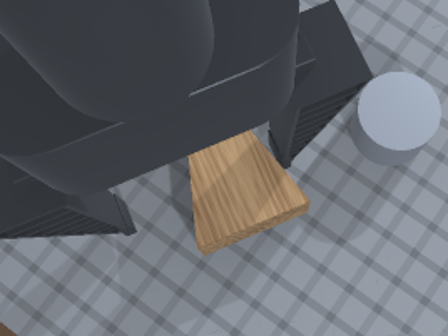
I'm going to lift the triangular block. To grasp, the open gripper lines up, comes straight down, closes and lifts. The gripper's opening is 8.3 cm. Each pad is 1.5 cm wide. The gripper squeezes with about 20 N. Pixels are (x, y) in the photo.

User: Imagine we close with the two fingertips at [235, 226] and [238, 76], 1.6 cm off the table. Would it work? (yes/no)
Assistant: no
